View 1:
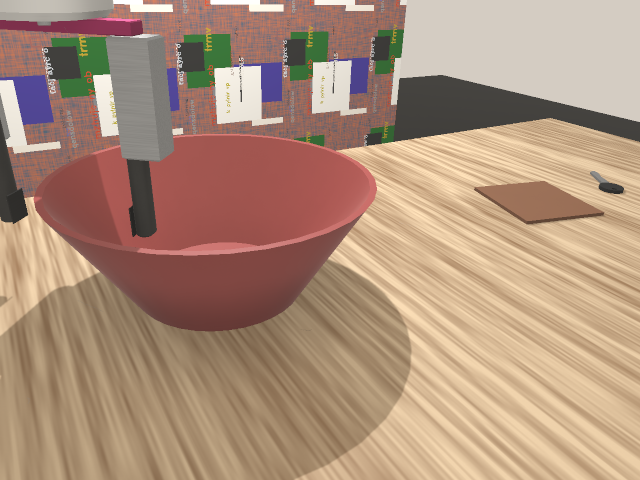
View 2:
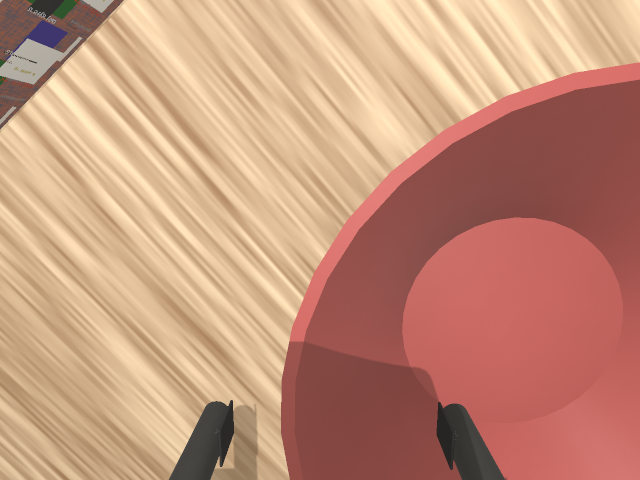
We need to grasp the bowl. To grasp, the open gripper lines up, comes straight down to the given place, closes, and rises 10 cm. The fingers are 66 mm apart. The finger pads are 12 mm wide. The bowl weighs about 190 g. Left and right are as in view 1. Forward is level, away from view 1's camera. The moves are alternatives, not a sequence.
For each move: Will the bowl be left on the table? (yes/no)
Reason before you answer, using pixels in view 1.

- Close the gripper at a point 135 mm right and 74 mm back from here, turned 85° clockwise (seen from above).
Open fingertips: [336, 366] and [344, 271]
Their height above the table: 37 mm
Way in: a finger hits the bowl at [343, 220].
Answer: yes

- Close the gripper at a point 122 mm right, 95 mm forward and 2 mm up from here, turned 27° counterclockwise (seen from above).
Open fingertips: [265, 172] and [357, 165]
Their height above the table: 39 mm
Way in: a finger hits the bowl at [265, 138].
Answer: yes
